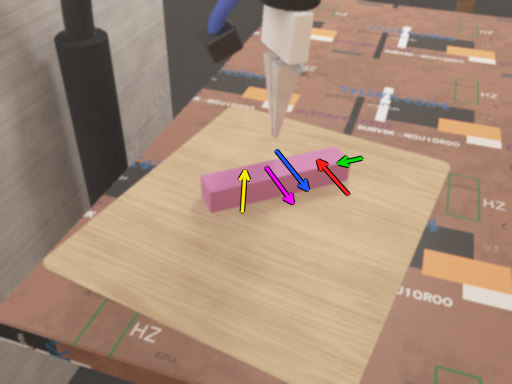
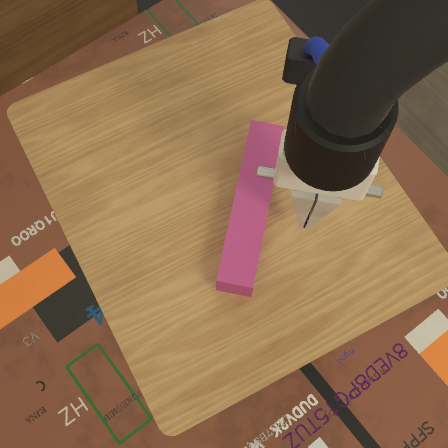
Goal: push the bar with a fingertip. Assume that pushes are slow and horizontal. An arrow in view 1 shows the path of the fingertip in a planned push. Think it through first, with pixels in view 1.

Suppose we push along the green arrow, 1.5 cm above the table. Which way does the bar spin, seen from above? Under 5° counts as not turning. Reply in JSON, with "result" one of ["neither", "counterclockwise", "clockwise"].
Center of mass: (276, 178)
Path: (361, 158) to (339, 163)
The line of the push goes through the center of mass.
That leaves almost no lever to turn it.
Answer: {"result": "neither"}
